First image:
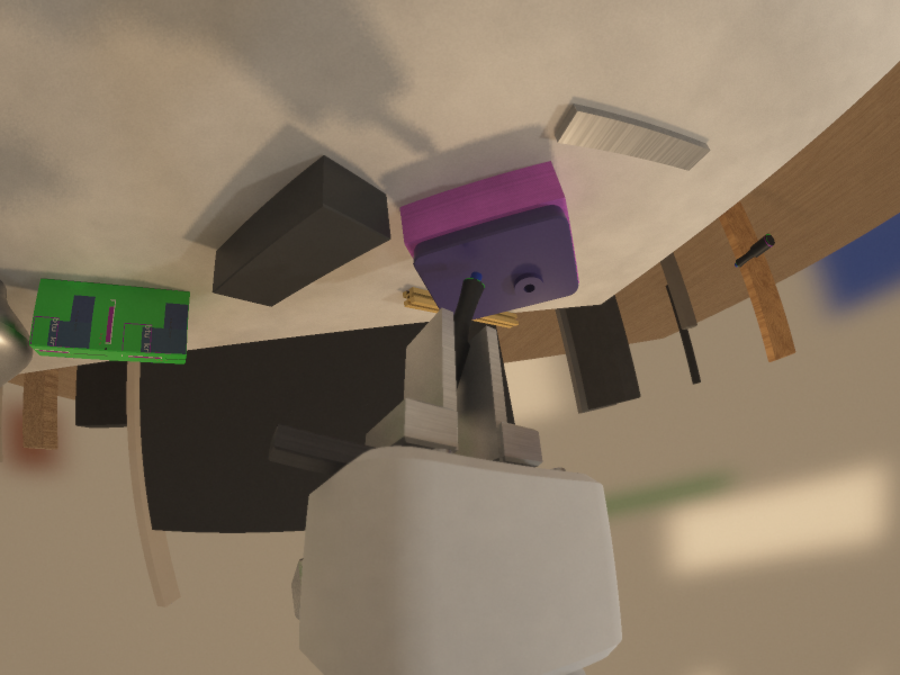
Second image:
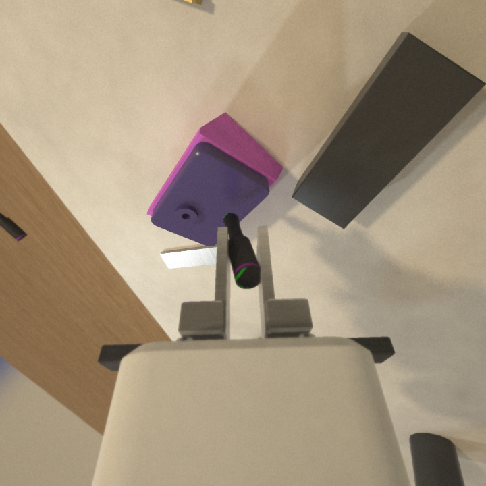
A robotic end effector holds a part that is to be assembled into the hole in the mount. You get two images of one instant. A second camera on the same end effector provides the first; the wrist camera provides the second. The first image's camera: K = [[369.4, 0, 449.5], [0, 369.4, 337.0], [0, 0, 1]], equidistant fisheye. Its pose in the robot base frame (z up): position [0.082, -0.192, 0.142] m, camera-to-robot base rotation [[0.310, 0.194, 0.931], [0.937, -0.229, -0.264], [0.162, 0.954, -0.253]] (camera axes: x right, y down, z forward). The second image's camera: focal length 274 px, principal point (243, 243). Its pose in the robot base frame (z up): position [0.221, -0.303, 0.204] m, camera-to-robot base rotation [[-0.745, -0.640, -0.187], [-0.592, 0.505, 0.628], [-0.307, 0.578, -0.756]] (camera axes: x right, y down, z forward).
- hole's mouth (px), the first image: (529, 288)
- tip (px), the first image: (476, 275)
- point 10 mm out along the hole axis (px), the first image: (533, 306)
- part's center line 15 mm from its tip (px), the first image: (466, 307)
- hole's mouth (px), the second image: (185, 216)
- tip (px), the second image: (229, 215)
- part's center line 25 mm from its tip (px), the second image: (237, 240)
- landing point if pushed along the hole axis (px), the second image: (229, 211)
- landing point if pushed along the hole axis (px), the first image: (476, 268)

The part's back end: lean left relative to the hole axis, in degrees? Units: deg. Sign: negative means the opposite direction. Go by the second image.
-6

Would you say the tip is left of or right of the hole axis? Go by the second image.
right

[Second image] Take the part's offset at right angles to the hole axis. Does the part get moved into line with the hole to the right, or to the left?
left

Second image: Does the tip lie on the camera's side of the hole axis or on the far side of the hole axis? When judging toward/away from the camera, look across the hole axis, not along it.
camera's side

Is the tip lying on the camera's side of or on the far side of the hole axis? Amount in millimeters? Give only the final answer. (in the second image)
7.2 mm to the camera's side

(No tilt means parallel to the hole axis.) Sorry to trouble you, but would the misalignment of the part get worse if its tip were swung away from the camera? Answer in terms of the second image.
Yes

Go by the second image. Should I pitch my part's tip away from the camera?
No.
